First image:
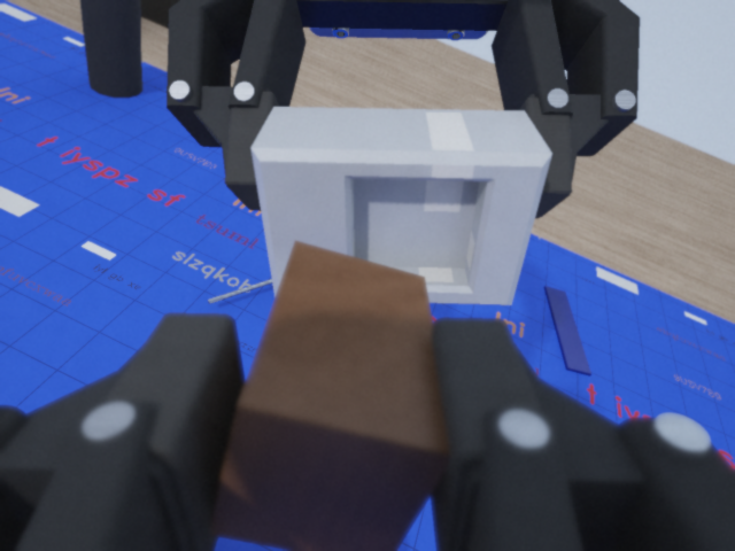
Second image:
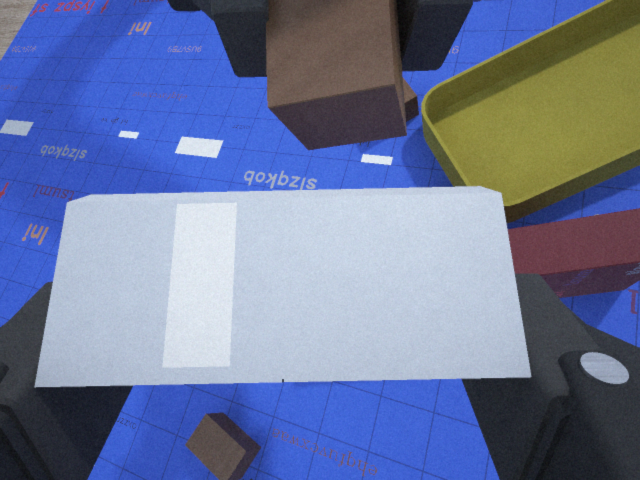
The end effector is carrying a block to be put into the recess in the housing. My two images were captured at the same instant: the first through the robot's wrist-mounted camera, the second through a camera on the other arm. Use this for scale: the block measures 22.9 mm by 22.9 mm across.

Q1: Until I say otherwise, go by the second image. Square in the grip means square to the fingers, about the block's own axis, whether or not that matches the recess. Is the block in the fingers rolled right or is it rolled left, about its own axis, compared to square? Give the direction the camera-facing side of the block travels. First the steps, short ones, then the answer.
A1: Across its tip, its midline runs from [290, 132] to [401, 114]
Square in the fingers, that would run from [286, 125] to [400, 121]
So it's rolled about 17° left
Answer: Left
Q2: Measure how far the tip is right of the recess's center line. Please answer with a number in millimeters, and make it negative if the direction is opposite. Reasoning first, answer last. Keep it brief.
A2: Tip at [343, 123], recess at [272, 230]
Gap along the axis ≈ 22.5 mm
Pushed straight in, it lands at [348, 230]
Its miss has a component of 76.1 px right
Scale that way ≈ 5.47 px/mm
Offset = 76.1 / 5.47 = 13.9 mm
Answer: +13.9
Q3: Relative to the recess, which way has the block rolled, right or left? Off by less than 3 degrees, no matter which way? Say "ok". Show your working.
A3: Across its tip, its midline runs from [290, 132] to [401, 114]
Matched to the recess, that would run from [286, 125] to [400, 121]
So it's rolled about 17° left
Answer: Left
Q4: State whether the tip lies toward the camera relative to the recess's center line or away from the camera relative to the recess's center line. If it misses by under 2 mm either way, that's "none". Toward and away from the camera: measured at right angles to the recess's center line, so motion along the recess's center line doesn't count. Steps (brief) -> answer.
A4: The second image: tip at [343, 123], recess at [272, 230]
The first image: tip at [343, 311], recess at [414, 239]
Let g be the gap along the axis, d the offset away from the second image's camera, and s the offset to the right in the second image
s ≈ 13.9 mm
In the second image it looks 21.7 mm out along the axis: 0.95 g - 0.31 d + 0.03 s = 21.7
In the first image it looks 11.9 mm out along the axis: 0.57 g + 0.82 d - 0.08 s = 11.9
Solving: g = 22.5 mm, d = 0.2 mm
Answer: none
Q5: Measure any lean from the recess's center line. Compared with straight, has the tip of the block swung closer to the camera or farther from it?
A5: farther
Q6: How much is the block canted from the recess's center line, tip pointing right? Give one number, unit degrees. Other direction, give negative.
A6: +1
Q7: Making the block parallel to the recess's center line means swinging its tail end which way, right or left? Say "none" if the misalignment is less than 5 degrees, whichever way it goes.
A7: none
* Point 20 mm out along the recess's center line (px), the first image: [419, 301]
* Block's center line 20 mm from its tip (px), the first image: [334, 390]
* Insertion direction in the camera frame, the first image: [0.04, -0.63, 0.78]
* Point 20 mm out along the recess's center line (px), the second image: [273, 134]
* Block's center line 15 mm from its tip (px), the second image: [340, 54]
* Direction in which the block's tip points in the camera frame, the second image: [0.04, 0.99, -0.15]
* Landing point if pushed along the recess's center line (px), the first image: [350, 241]
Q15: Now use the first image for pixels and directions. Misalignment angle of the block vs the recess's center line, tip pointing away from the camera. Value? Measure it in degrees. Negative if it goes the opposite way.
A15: +9
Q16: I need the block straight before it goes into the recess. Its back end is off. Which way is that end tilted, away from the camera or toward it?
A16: Toward the camera.
